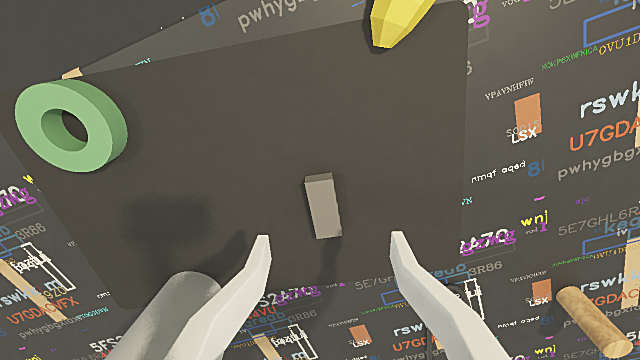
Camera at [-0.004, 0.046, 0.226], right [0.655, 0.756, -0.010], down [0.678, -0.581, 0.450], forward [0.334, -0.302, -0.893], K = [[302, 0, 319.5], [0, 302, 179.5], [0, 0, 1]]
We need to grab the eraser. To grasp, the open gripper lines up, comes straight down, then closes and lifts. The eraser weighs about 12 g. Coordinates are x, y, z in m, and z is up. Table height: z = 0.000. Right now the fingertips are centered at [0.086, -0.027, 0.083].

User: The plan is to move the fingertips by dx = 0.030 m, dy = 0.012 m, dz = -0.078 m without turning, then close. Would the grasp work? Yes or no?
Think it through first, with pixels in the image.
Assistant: Open fingertips: [319, 202] and [405, 200]
Their height above the table: 0.006 m
Way in: a finger hits the eraser at [318, 196].
Answer: No

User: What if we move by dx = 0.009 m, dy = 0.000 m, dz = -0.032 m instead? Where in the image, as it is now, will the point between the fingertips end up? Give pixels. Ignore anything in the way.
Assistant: [337, 224]

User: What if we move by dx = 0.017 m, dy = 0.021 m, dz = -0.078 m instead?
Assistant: [361, 184]

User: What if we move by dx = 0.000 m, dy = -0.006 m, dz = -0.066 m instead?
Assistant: [322, 196]

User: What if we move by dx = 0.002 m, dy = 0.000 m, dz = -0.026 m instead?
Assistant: [331, 222]

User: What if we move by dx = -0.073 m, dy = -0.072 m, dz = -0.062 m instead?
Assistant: [195, 184]

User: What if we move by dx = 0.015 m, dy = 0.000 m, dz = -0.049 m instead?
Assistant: [341, 215]

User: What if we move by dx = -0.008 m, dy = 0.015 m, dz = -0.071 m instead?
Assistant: [336, 171]

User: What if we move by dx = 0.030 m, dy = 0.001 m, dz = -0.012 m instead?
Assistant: [360, 260]
